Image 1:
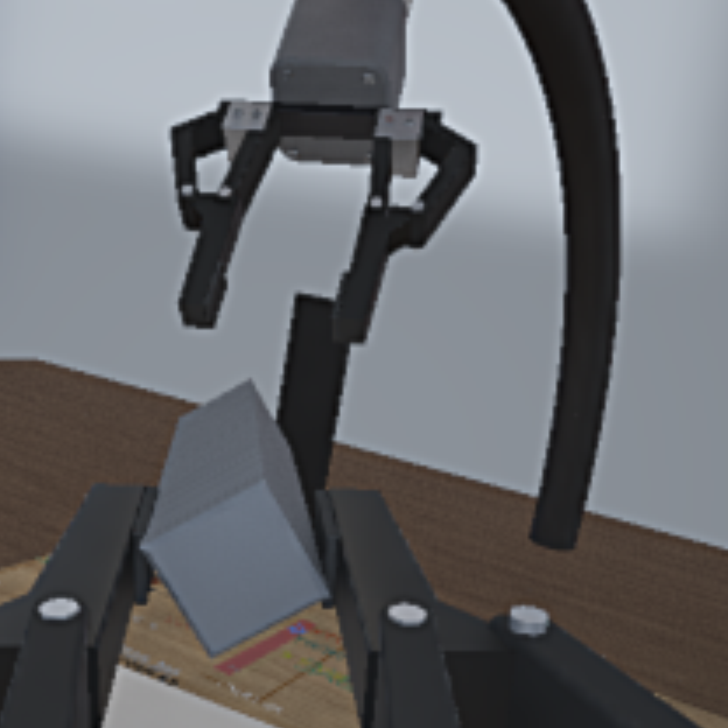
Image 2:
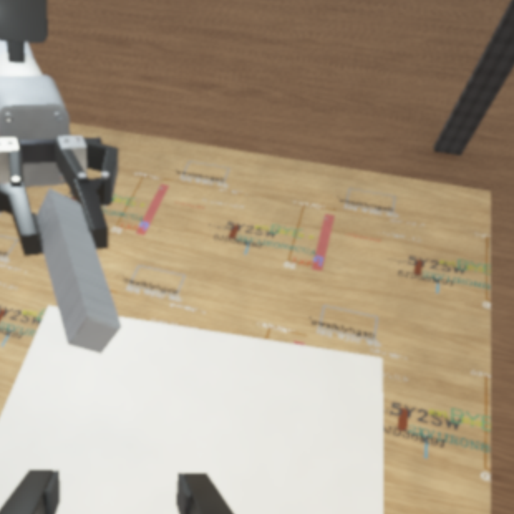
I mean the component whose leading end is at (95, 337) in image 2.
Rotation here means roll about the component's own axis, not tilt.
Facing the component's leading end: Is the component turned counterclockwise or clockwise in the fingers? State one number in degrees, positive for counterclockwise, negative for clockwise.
-31
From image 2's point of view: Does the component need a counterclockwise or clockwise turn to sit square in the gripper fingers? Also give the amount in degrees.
counterclockwise, 31°
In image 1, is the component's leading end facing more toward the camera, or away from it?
away
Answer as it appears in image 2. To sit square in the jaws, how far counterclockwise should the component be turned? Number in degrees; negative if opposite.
+31
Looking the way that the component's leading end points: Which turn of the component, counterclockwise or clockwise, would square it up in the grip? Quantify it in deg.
clockwise, 31°
